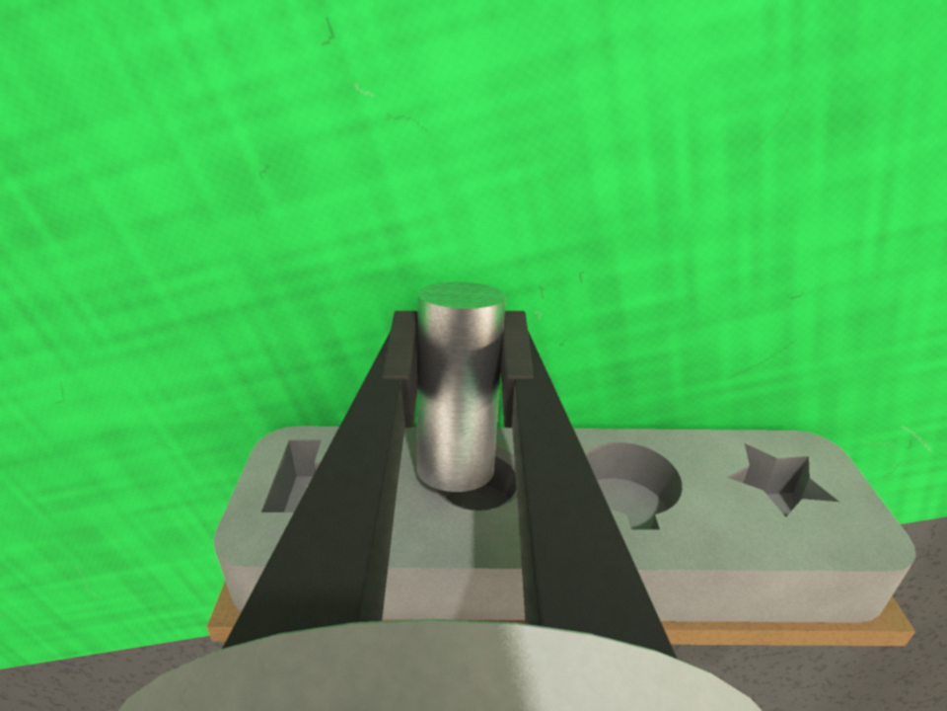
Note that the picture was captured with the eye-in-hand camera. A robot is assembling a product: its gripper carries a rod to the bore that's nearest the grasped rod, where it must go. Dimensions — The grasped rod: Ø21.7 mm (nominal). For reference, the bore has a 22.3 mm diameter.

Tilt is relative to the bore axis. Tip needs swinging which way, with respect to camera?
Away from the camera.

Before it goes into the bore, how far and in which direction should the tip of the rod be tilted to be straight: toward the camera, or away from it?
10° away from the camera

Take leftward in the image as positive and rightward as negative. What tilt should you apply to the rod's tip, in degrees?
-2°

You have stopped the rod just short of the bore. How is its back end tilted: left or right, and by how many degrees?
Right, 2°

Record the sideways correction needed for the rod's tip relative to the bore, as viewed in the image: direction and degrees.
Right, 2°

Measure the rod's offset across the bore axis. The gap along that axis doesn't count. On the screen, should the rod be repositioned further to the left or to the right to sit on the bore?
It should be repositioned further to the right.
